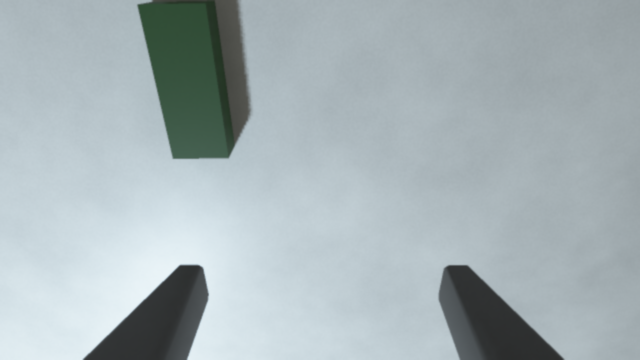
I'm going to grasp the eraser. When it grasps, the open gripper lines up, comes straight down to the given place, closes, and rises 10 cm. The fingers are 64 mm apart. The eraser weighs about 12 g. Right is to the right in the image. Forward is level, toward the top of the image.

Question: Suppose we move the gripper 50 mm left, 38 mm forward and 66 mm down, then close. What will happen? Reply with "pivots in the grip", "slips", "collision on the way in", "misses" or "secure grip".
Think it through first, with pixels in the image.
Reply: Open fingertips: [107, 80] and [276, 79]
Their height above the table: 6 mm
Way in: clear.
The fingers overlap it by 7 mm from their tips.
Width at the pads: 22 mm
Once gripped, the pads press on it head-on.
Weight: about 12 g
Center of mass: [192, 84], 2 mm horizontally from the middle of where it's gripped
The pads can hold that.
Answer: secure grip

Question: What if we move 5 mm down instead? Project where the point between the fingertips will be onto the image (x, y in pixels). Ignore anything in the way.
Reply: [323, 267]

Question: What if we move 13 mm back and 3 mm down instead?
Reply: [323, 307]

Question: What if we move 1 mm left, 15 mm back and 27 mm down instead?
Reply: [320, 256]

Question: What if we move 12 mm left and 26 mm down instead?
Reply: [287, 224]
